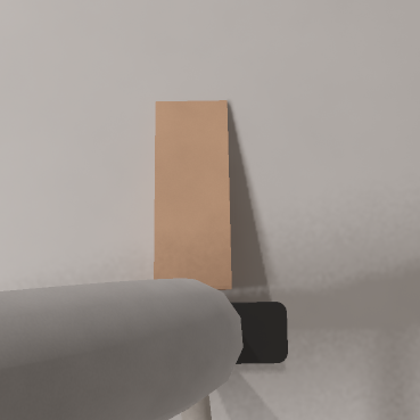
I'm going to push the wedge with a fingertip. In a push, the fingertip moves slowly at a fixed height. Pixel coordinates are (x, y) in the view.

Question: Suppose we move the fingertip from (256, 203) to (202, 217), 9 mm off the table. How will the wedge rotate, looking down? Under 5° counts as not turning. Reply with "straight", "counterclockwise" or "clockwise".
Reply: straight

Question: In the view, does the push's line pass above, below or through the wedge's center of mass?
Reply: Through it

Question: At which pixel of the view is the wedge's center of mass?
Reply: (192, 220)
